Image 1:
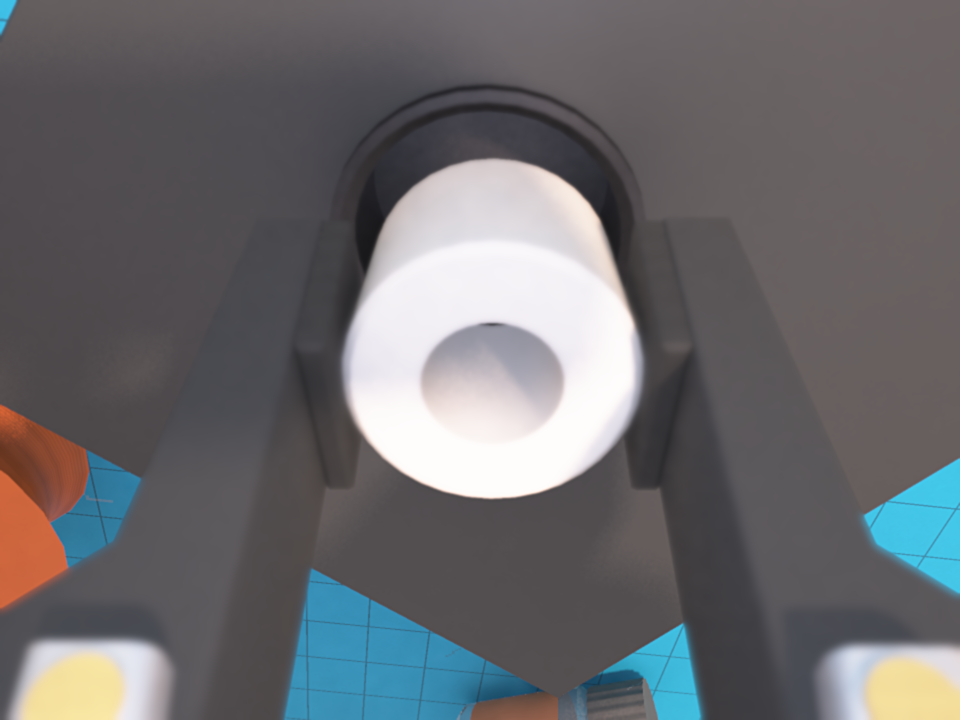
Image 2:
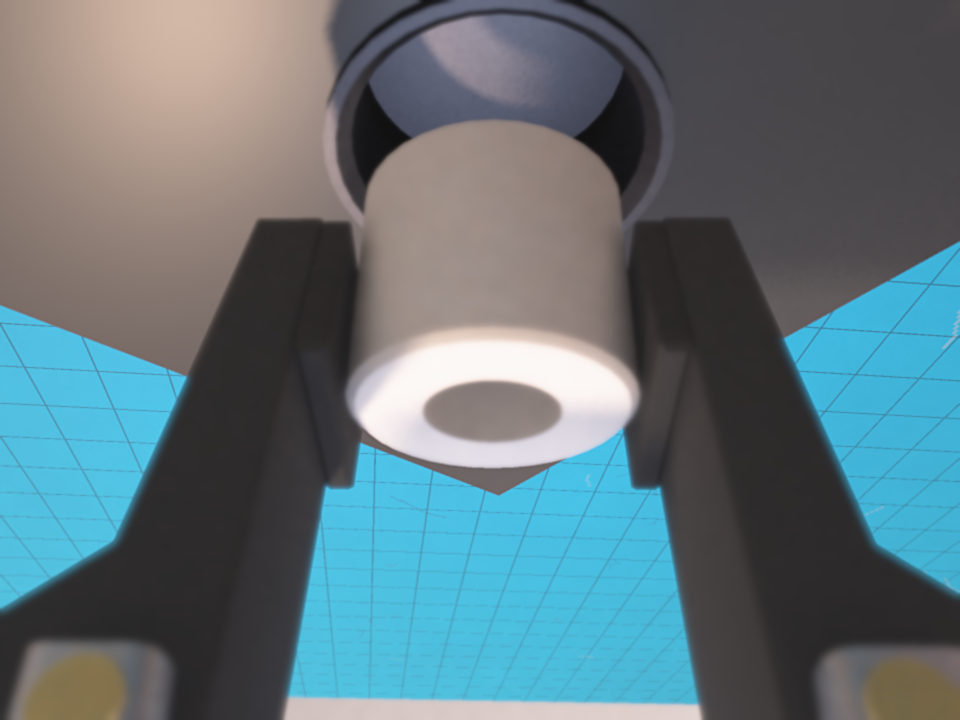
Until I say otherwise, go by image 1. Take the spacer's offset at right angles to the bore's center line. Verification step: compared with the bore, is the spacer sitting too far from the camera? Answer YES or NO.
NO

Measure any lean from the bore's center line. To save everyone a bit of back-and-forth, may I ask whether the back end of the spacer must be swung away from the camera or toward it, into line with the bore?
Away

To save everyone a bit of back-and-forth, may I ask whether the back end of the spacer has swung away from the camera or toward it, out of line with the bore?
Toward

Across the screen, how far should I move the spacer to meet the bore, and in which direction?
1 mm to the left

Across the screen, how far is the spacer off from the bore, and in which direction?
1 mm to the right
